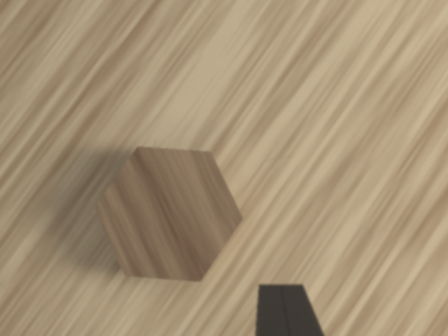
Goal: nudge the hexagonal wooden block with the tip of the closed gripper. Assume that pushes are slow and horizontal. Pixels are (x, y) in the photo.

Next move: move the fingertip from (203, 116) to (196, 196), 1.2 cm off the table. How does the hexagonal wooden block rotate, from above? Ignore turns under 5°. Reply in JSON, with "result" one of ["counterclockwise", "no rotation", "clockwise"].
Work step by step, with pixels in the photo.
In the photo, it goes mostly down.
The center of mass is at (170, 213).
The push's line passes right of the center of mass.
Pushing down, right of the center of mass, turns it clockwise.
Answer: {"result": "clockwise"}
